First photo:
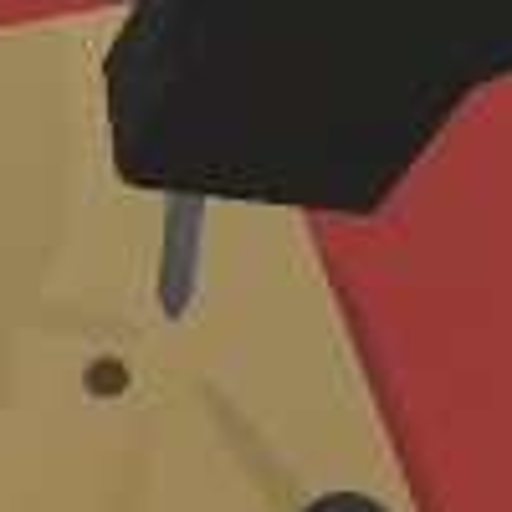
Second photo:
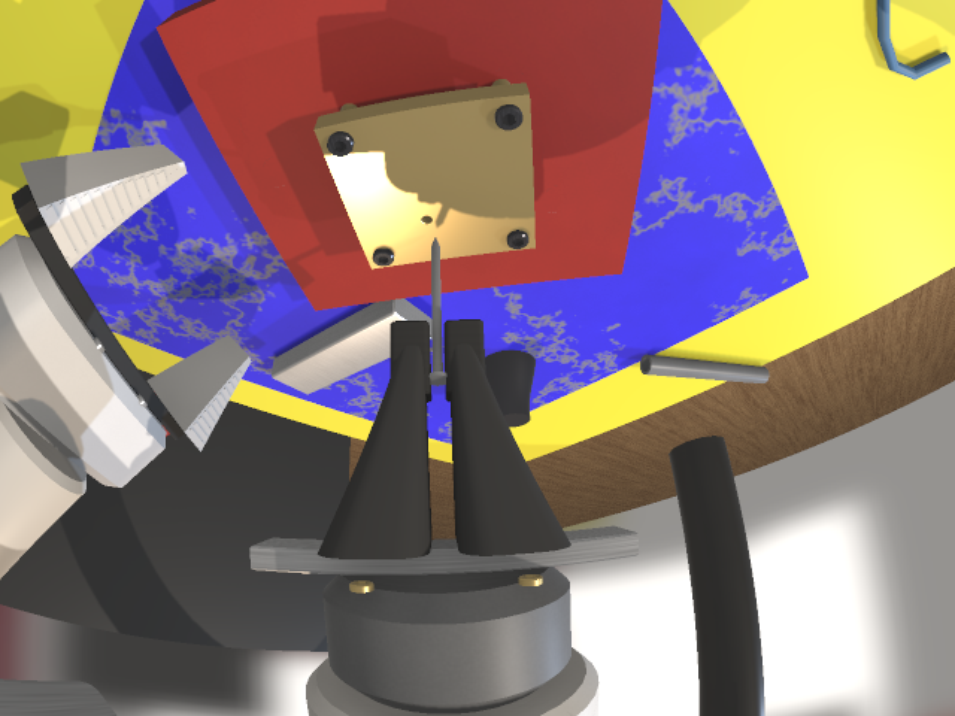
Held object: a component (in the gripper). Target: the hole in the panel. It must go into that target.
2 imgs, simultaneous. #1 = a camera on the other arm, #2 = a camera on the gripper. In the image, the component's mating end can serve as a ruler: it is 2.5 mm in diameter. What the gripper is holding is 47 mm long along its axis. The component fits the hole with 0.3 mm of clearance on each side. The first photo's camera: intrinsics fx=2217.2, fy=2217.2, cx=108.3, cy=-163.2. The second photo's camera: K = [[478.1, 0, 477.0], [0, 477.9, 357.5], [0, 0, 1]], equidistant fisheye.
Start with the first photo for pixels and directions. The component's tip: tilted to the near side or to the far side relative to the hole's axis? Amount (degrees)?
0.0°
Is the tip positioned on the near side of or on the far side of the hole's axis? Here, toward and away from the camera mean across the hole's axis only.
Far side
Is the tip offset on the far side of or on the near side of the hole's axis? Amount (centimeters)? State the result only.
Far side, 0.33 cm
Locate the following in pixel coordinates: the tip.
(172, 321)
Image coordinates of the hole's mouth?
(106, 376)
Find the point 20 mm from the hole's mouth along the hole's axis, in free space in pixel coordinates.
(117, 220)
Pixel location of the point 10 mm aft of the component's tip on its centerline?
(180, 244)
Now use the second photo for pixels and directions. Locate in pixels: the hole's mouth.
(426, 220)
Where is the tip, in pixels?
(435, 237)
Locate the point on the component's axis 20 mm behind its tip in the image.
(436, 289)
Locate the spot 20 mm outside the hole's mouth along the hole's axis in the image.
(426, 271)
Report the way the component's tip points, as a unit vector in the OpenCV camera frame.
[-0.06, -0.86, 0.51]
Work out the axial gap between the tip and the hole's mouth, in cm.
0.25 cm
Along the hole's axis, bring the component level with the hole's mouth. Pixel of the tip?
(435, 231)
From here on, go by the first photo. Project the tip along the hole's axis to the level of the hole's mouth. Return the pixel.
(169, 339)
